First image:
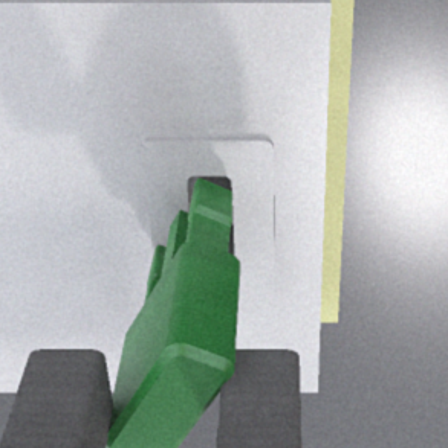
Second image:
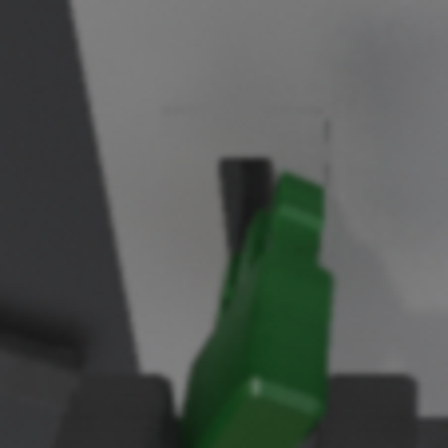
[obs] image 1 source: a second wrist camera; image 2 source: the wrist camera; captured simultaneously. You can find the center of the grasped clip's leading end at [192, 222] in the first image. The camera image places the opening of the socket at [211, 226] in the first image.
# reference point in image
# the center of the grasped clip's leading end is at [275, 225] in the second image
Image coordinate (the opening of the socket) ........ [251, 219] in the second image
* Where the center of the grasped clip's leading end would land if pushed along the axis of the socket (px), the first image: [192, 222]
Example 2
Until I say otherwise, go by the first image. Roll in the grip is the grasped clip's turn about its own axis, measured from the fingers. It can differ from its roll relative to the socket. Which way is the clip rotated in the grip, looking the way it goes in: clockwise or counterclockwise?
clockwise
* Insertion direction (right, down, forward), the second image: [0.00, -0.55, 0.84]
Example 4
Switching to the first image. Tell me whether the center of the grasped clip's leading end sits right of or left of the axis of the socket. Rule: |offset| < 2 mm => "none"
Left
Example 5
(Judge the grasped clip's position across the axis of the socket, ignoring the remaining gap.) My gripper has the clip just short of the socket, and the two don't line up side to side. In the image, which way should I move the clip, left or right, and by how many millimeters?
Right, 3.1 mm
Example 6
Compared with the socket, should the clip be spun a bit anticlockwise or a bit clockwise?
anticlockwise
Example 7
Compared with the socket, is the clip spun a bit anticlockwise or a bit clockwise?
clockwise
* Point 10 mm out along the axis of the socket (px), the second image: [241, 272]
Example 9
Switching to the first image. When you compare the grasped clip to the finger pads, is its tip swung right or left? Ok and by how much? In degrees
0°
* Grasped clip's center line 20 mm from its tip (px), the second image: [258, 339]
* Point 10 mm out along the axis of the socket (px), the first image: [207, 268]
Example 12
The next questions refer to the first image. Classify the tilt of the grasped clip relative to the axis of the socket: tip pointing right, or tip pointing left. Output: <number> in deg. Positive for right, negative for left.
0
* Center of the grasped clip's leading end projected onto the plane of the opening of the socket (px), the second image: [275, 224]
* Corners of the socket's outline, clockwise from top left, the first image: [186, 175], [231, 175], [235, 272], [193, 272]
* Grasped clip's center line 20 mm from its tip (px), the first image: [179, 312]
